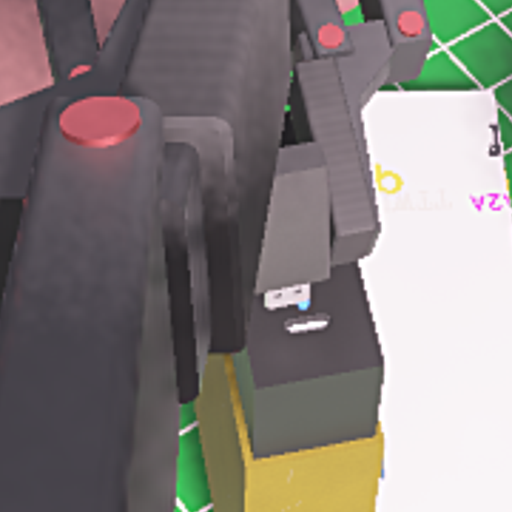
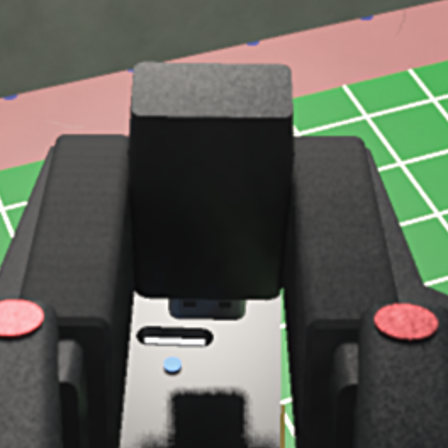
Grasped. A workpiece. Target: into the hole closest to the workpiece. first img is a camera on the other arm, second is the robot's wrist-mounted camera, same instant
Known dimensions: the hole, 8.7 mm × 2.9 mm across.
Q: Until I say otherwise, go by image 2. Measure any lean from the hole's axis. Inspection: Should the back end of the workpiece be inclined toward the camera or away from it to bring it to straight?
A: The back end should be inclined 9° away from the camera.

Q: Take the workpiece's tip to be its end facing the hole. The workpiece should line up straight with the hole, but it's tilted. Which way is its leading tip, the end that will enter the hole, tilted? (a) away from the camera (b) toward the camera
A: a

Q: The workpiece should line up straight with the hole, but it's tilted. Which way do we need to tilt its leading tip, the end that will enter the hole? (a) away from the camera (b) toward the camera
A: b

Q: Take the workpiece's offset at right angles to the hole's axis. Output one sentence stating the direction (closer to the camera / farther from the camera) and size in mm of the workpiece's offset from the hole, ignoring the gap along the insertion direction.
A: The workpiece is 2.0 mm closer to the camera.

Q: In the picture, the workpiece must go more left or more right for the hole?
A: More left

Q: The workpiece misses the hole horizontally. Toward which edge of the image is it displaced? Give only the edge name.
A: right
